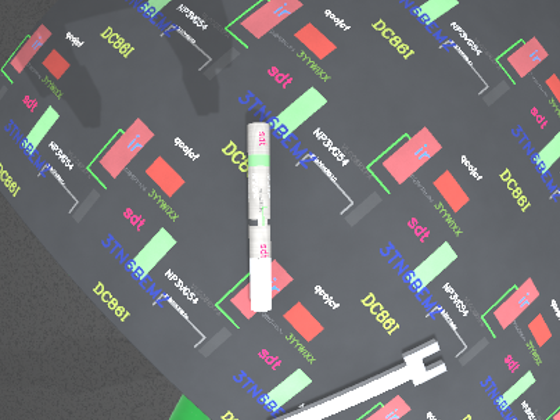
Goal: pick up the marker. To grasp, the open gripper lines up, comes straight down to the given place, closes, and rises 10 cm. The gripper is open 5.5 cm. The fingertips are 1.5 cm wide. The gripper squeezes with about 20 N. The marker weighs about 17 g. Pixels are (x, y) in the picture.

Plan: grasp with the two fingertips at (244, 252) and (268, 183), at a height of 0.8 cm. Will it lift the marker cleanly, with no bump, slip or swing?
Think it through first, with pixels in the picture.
Way in: a finger hits the marker at (258, 178).
Answer: No
